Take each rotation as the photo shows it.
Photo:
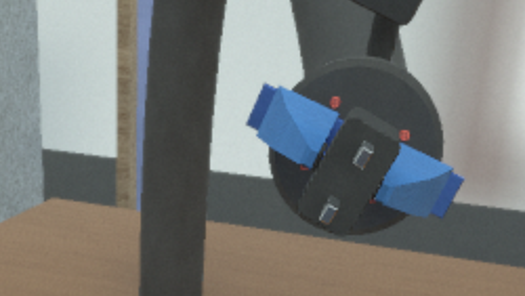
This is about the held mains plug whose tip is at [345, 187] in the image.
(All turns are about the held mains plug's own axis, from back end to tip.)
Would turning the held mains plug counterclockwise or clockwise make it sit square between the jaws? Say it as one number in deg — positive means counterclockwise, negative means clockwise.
5
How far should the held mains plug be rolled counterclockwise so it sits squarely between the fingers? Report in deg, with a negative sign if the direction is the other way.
5
